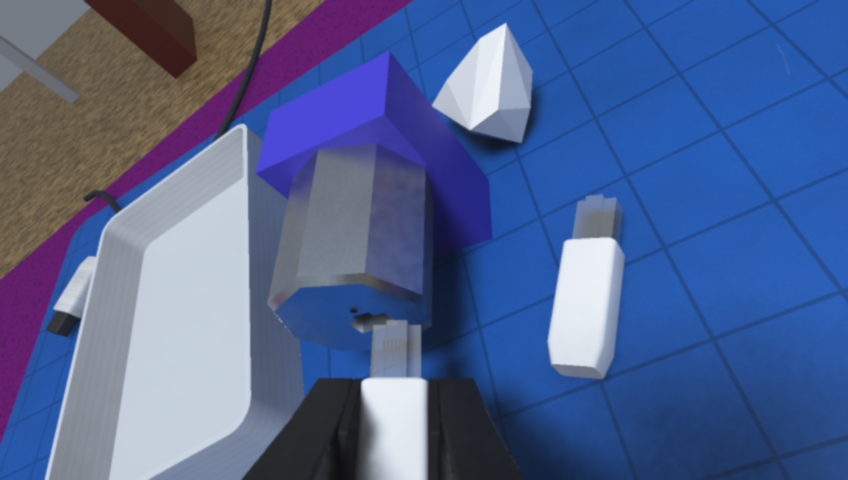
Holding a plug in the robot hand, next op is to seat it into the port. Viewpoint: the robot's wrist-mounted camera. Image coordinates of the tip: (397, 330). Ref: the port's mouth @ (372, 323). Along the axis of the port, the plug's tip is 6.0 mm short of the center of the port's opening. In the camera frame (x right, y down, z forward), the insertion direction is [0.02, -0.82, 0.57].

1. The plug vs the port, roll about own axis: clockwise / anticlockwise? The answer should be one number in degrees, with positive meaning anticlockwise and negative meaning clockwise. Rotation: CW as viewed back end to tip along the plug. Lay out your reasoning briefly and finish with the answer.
Across its tip, its midline runs from (374, 330) to (421, 330)
Matched to the port, that would run from (378, 336) to (417, 324)
So it's rolled about 31° clockwise
Final answer: -31

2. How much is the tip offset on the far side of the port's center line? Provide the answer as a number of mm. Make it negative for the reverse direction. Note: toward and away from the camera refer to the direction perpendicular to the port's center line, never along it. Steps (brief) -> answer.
Tip at (397, 330), port at (372, 323)
Gap along the axis ≈ 6.0 mm
Pushed straight in, it lands at (398, 309)
Its miss has a component of 15.4 px nearer to the camera
Scale that way ≈ 1.78 px/mm
Offset = 15.4 / 1.78 = 8.7 mm
Final answer: -8.7

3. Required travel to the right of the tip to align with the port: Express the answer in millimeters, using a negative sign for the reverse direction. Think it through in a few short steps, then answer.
Tip at (397, 330), port at (372, 323)
Gap along the axis ≈ 6.0 mm
Pushed straight in, it lands at (398, 309)
Its miss has a component of 24.8 px to the right
Scale that way ≈ 3.85 px/mm
Offset = 24.8 / 3.85 = 6.4 mm
Final answer: -6.4

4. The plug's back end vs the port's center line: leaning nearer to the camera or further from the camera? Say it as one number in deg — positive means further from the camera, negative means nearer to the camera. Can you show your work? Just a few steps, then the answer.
Tip at (397, 330)
30 mm back along its center line: (393, 453)
If it were straight, that would be at (391, 456)
The difference has a component of 2.0 px nearer to the camera
At about 1.24 px/mm, that's 2.0 / 1.24 = 1.6 mm
Its back end leans asin(1.6 / 30) = 3° that way, so its tip points further from the camera
Final answer: -3

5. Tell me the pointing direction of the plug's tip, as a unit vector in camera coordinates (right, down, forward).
[0.00, -0.79, 0.62]

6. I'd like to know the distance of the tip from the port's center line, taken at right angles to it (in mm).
10.8
